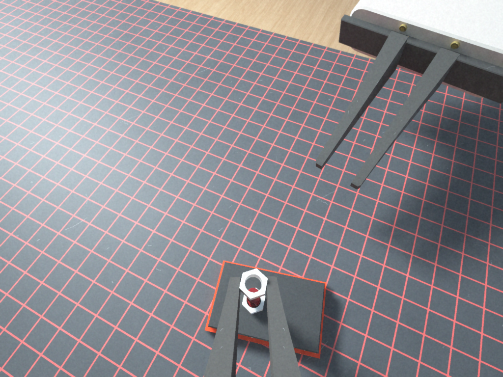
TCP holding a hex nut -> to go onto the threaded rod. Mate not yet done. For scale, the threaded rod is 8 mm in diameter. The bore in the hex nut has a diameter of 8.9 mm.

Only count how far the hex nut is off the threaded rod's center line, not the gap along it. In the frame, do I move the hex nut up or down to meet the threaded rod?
down

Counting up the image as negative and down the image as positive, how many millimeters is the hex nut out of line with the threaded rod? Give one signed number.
-2.9 mm

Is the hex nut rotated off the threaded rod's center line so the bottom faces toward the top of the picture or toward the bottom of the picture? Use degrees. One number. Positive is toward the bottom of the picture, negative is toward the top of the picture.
-0.1

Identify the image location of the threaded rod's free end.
(253, 295)

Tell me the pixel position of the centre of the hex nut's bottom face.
(253, 285)

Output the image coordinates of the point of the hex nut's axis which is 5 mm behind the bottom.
(253, 283)

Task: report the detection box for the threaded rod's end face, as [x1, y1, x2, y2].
[246, 287, 260, 302]

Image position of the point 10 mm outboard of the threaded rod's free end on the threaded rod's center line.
(253, 291)

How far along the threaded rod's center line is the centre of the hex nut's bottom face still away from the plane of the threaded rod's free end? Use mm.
Can't tell exactly when looking along the axis: probably 0 to 17 mm. A side view would help.

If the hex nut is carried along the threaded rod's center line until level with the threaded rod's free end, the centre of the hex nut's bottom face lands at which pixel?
(253, 289)

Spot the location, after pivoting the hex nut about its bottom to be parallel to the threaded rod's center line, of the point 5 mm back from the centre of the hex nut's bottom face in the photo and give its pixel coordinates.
(253, 283)

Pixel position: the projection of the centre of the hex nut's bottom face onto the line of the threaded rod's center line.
(253, 291)
